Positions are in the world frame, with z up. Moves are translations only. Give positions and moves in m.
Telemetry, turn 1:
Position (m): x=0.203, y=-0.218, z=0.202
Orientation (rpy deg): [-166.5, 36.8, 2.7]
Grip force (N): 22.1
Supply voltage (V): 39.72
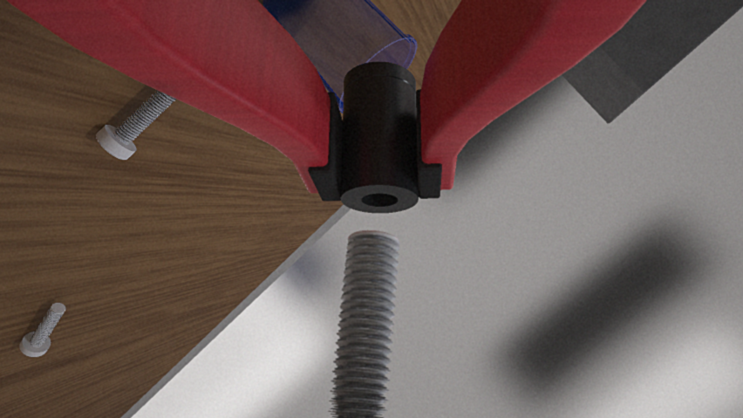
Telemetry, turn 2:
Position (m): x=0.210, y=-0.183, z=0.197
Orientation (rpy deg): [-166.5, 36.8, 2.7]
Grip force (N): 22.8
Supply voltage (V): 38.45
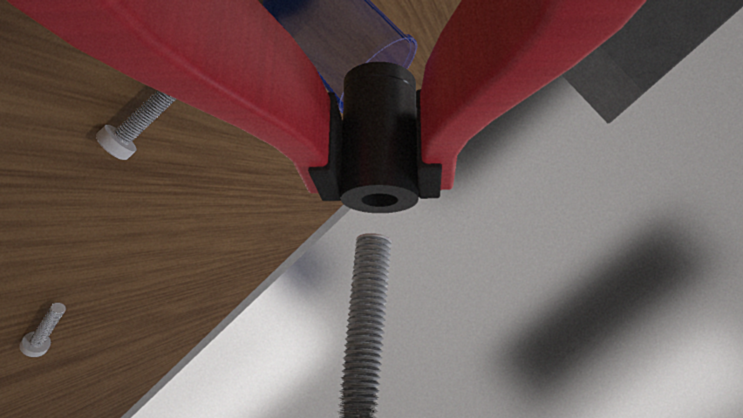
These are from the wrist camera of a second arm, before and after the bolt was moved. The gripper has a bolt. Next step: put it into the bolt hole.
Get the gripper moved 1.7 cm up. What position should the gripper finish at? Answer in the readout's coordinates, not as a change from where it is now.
x=0.210, y=-0.183, z=0.214
